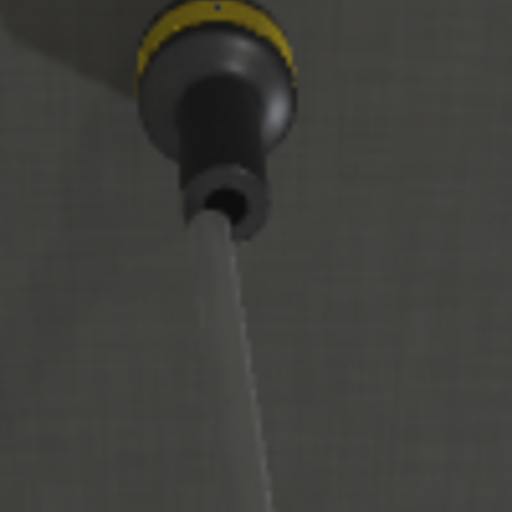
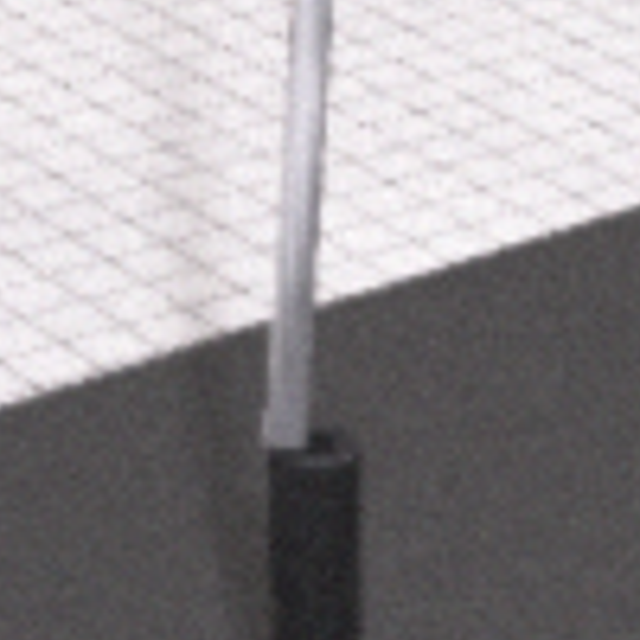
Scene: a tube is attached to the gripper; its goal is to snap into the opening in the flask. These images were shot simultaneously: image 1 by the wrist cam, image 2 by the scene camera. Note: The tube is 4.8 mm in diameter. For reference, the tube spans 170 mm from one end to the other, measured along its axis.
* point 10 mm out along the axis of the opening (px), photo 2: (312, 366)
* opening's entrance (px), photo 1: (226, 207)
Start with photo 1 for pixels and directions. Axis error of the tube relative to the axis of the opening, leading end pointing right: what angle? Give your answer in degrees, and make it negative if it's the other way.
-1
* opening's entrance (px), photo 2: (313, 443)
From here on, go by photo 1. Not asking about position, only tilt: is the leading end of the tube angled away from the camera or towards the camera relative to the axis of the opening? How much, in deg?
away, 4°
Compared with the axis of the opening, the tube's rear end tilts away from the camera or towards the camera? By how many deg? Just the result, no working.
towards, 4°
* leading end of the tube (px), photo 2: (285, 440)
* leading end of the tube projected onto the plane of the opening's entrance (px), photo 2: (286, 443)
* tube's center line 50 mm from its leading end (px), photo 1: (232, 401)
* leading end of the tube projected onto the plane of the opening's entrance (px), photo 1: (209, 226)
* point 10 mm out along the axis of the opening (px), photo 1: (228, 242)
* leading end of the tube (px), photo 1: (209, 227)
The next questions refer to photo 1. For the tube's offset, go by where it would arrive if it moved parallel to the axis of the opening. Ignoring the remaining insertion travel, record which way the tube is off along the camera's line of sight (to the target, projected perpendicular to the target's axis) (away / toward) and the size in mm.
Away, 2 mm
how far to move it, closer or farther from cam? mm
closer, 2 mm
